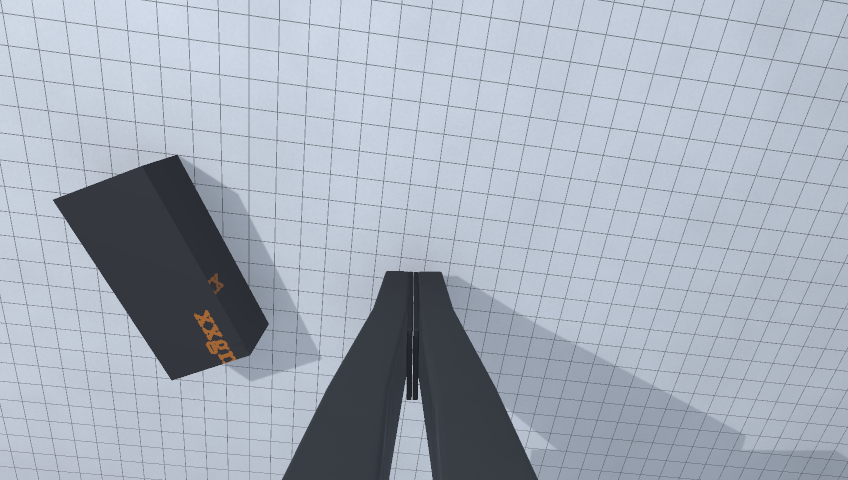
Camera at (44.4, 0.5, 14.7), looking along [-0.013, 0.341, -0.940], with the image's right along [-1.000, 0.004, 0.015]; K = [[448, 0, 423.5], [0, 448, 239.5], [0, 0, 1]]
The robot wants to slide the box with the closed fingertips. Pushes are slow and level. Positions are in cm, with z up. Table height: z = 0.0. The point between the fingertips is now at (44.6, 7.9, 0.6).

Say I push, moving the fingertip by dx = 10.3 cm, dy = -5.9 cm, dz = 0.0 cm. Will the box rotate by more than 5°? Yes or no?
Yes
